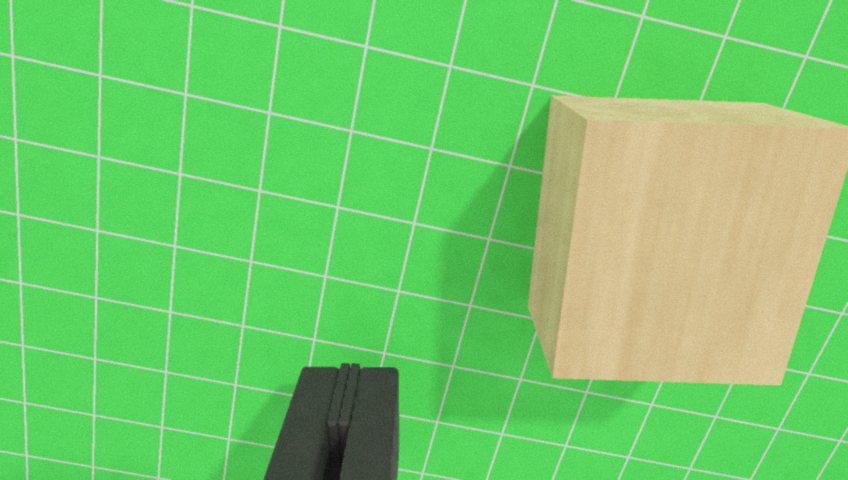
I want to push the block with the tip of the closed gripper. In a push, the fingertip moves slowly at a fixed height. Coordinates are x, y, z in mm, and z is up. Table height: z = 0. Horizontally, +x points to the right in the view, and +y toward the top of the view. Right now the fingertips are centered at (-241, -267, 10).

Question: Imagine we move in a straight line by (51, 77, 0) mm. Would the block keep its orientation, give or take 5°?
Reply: No
